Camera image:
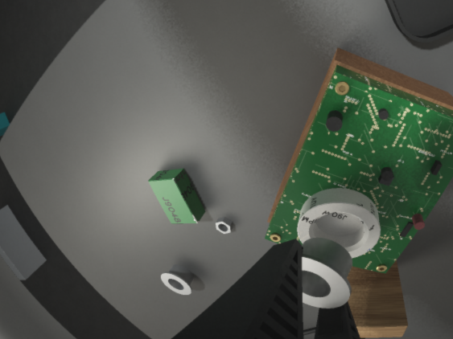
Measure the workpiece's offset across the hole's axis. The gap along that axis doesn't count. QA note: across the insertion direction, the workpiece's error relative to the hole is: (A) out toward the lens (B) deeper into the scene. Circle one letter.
B

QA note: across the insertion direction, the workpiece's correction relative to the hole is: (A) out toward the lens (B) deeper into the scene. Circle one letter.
A

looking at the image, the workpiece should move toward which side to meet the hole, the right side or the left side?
the right side

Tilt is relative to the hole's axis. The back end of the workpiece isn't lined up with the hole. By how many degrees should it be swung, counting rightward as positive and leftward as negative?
+17°

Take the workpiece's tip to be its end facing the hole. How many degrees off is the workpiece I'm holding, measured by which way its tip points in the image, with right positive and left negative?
17°

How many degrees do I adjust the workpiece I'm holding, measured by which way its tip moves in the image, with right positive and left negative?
-17°
